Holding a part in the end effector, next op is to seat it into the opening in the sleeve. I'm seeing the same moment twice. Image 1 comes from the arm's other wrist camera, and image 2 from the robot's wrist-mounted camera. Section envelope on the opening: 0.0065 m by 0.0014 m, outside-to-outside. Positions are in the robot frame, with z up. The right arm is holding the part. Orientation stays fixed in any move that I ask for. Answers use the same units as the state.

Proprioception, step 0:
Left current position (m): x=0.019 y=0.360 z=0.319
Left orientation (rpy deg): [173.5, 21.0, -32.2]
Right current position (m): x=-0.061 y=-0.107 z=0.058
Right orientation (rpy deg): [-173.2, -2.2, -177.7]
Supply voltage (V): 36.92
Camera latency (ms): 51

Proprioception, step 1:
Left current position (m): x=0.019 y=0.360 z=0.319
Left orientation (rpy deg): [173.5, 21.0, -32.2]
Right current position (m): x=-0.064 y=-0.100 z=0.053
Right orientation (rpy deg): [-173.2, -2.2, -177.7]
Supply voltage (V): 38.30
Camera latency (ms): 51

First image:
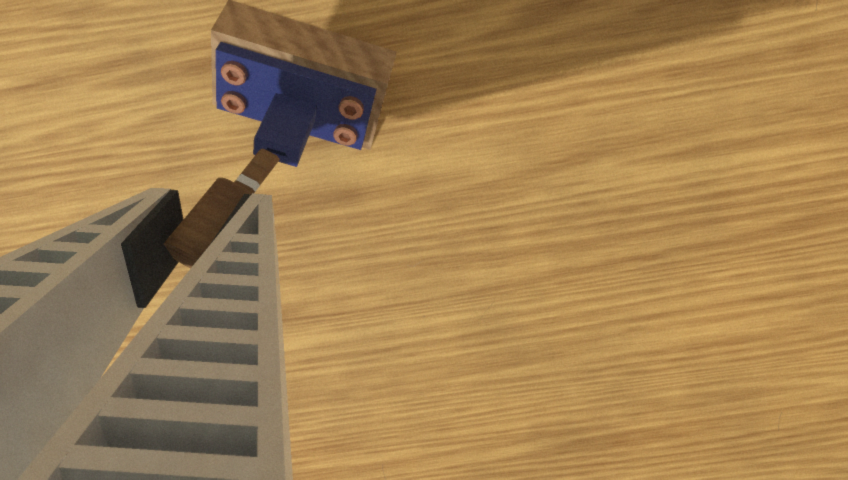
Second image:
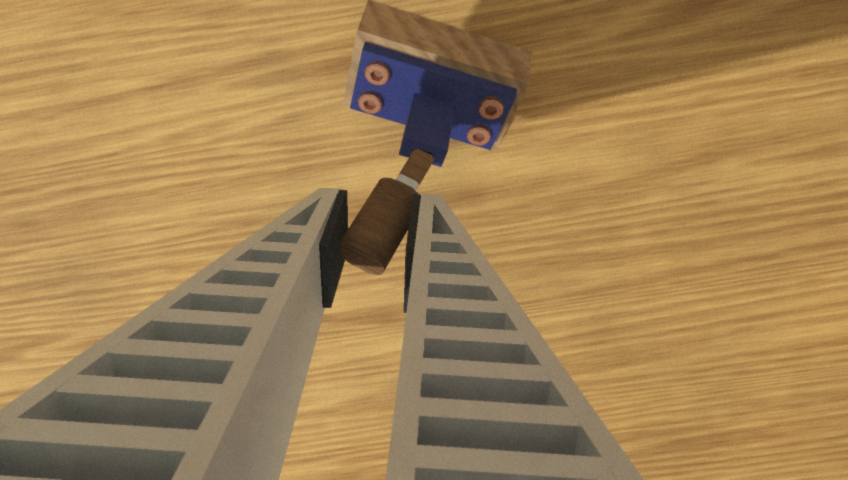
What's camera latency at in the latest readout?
51 ms
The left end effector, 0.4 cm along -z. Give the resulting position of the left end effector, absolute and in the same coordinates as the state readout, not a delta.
x=0.019 y=0.360 z=0.315
